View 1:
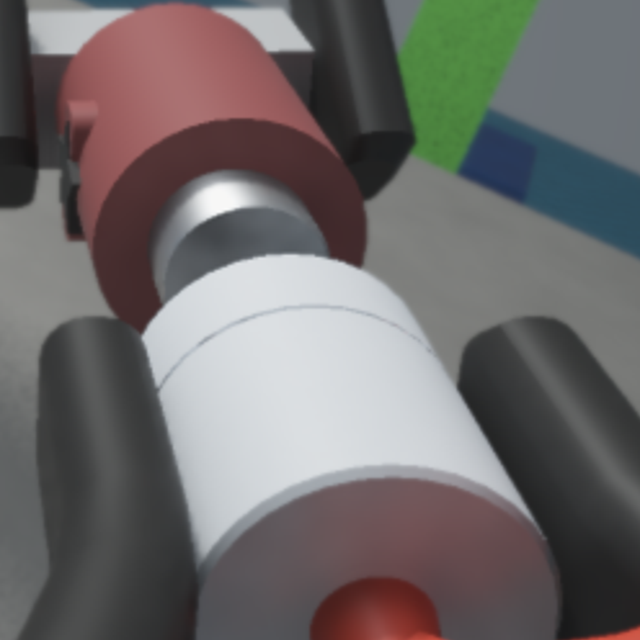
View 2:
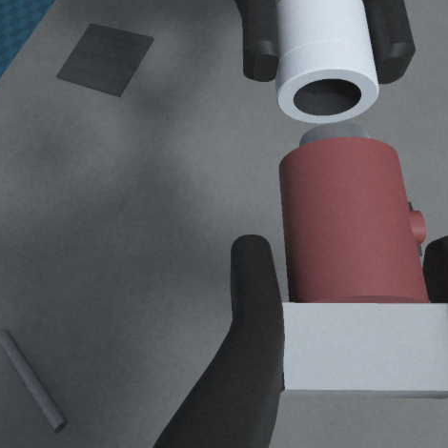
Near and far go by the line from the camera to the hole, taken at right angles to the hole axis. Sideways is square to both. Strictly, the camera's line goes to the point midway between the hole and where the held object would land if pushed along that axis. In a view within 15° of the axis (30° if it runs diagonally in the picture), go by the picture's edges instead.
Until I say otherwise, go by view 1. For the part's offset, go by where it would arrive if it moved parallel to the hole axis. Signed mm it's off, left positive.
-0.9 mm

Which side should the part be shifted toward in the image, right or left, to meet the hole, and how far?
Left, 0.9 mm

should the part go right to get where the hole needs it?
no

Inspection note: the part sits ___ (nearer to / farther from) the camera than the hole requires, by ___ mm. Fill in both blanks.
Nearer to, 1.7 mm
